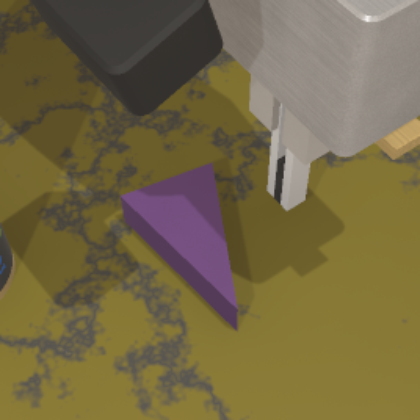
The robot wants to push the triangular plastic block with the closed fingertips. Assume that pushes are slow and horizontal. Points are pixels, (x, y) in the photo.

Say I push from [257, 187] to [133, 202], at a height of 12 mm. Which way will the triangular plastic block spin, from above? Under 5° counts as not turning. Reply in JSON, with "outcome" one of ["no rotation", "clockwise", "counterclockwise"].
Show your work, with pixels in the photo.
In the photo, it goes mostly left.
The center of mass is at [189, 232].
The push's line passes above the center of mass.
Pushing left, above the center of mass, turns it counterclockwise.
Answer: {"outcome": "counterclockwise"}
